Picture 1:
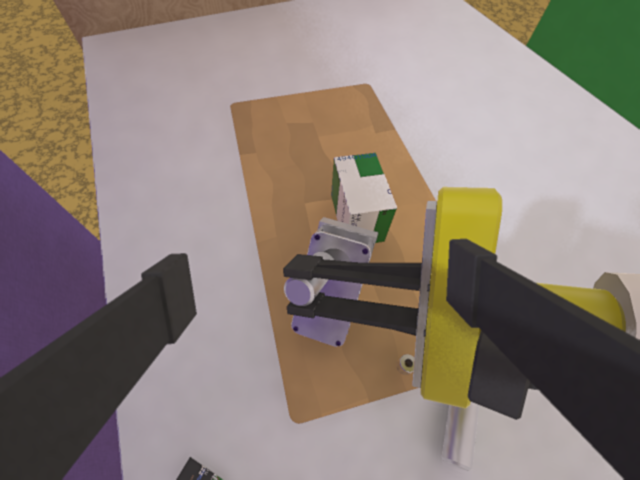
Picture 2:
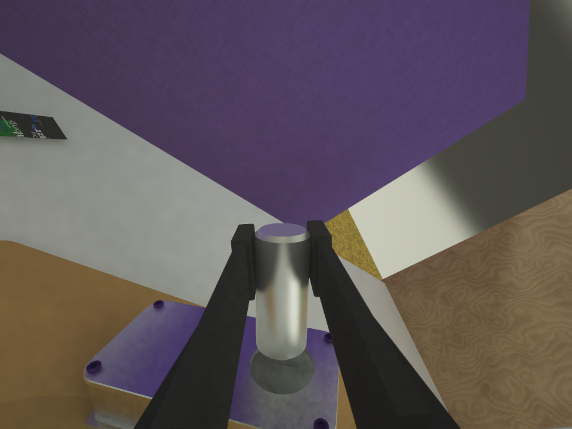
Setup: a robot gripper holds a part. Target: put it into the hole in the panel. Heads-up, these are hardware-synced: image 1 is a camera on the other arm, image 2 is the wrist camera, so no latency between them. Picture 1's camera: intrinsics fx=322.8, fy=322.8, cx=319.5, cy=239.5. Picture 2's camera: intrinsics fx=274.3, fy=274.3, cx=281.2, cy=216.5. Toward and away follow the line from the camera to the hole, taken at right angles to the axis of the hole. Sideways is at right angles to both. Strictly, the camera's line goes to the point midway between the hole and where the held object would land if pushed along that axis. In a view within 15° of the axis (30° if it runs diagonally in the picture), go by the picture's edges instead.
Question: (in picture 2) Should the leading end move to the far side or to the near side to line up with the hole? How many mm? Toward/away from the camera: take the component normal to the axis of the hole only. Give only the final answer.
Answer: Near side, 10 mm
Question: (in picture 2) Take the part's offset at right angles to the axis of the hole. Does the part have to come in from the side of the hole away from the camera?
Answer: Yes
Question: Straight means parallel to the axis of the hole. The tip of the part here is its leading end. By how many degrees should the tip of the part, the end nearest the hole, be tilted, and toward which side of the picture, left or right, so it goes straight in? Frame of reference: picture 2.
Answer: 2° to the left
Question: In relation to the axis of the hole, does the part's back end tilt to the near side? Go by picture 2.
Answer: No
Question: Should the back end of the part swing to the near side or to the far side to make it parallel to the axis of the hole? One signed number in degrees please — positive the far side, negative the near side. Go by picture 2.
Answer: -6
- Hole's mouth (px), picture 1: (334, 263)
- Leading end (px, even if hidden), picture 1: (323, 263)
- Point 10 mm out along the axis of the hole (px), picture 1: (332, 267)
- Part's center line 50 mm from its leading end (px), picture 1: (301, 288)
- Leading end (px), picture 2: (281, 344)
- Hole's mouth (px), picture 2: (282, 363)
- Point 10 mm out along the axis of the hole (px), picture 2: (283, 346)
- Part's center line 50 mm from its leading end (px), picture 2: (282, 245)
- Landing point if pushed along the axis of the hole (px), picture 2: (281, 346)
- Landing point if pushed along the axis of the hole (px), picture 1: (323, 263)
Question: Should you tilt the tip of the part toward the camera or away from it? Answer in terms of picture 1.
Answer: away
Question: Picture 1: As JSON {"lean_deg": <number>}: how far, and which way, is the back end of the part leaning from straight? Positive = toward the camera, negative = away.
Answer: {"lean_deg": -4}
